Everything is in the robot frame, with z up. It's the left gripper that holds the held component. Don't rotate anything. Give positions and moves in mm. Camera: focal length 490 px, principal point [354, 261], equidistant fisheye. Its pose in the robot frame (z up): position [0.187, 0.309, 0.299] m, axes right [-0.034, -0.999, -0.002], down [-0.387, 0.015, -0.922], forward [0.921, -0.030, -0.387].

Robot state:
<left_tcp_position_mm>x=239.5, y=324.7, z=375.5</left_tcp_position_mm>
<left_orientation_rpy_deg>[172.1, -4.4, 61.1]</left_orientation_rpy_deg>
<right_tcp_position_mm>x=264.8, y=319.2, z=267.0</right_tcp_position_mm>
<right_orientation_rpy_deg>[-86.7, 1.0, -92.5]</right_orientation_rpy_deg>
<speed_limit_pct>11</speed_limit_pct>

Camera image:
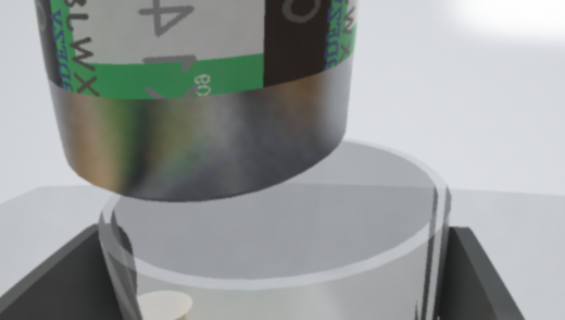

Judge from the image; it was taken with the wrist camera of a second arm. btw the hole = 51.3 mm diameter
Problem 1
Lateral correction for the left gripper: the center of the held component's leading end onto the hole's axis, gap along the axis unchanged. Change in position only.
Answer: x=-12.1, y=-13.3, z=-1.9
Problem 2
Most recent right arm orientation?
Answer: [-86.7, 1.0, -92.5]
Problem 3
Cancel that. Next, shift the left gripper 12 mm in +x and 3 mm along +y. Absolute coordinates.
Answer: x=251.5, y=327.7, z=375.5
